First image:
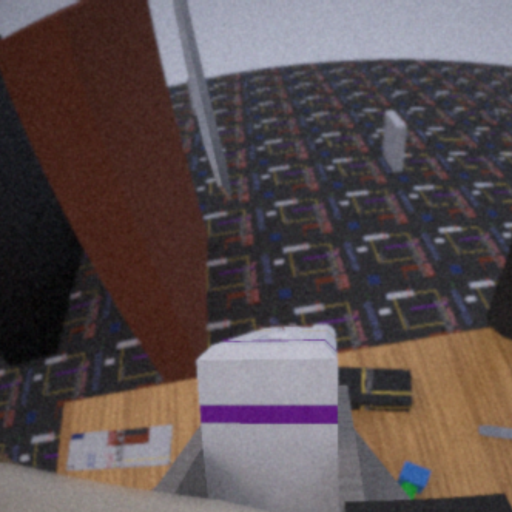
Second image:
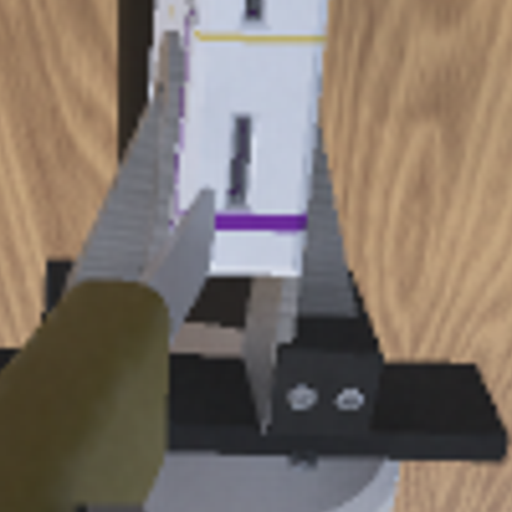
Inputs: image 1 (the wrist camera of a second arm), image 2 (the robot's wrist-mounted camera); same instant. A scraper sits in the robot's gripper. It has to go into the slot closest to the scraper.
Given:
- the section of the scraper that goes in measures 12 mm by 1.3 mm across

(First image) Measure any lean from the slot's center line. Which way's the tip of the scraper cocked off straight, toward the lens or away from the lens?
Toward

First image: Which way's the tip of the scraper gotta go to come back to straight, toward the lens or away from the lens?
Away

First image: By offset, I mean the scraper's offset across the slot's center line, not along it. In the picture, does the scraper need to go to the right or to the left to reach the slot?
It needs to go to the right.

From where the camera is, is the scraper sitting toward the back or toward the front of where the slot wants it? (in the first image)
front

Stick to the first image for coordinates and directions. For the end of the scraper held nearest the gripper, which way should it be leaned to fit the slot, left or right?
right
